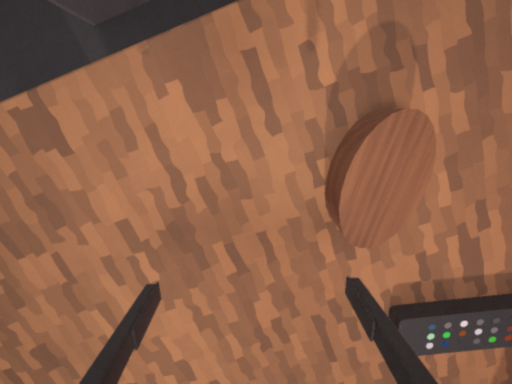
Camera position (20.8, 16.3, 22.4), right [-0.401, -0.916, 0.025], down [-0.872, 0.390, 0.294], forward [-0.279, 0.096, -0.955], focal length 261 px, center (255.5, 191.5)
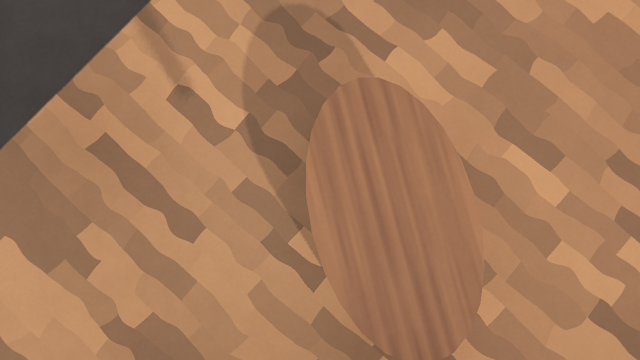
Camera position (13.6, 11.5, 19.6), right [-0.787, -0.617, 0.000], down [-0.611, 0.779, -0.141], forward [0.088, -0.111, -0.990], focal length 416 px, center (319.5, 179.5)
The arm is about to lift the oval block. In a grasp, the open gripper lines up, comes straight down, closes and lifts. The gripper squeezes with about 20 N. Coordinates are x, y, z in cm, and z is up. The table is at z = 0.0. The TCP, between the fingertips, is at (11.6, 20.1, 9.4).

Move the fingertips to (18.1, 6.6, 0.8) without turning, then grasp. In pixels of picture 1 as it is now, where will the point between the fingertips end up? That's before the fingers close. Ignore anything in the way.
(375, 92)

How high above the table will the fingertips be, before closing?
0.8 cm

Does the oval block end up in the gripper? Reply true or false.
false
